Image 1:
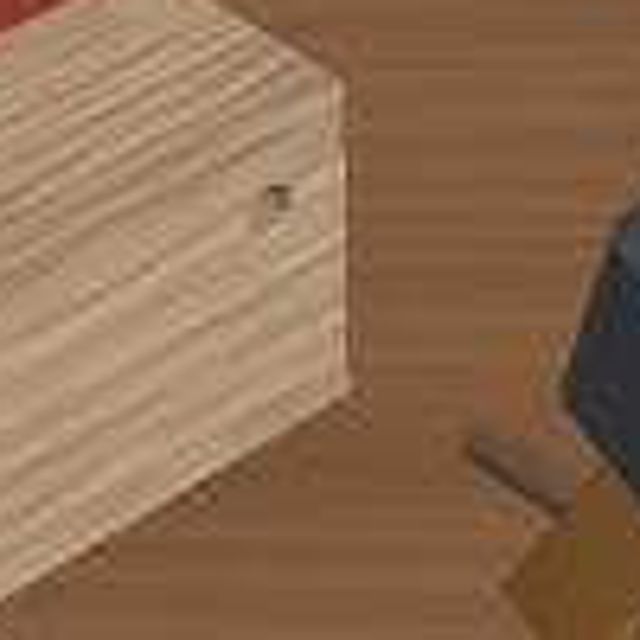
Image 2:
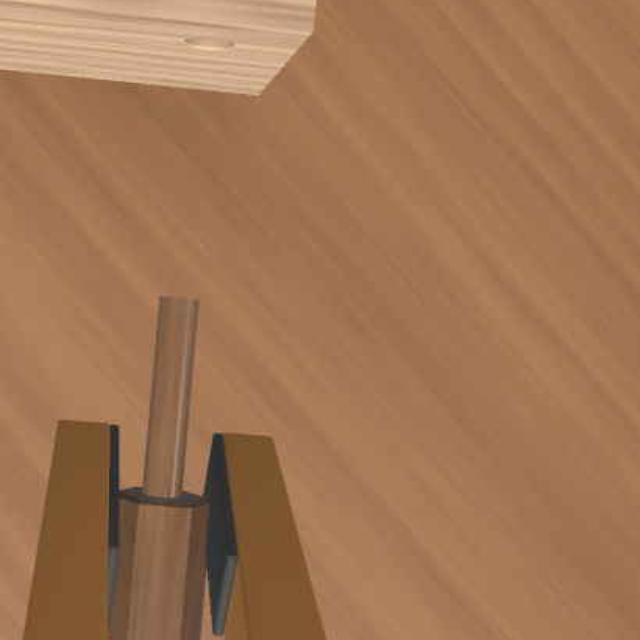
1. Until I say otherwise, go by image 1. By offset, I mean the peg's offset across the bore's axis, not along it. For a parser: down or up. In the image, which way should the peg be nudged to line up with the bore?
up
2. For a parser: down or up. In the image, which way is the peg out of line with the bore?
down
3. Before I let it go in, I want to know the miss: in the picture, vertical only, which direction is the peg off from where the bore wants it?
Down
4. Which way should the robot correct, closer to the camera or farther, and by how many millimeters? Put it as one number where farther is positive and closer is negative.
-8.3 mm
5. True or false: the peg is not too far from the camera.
False
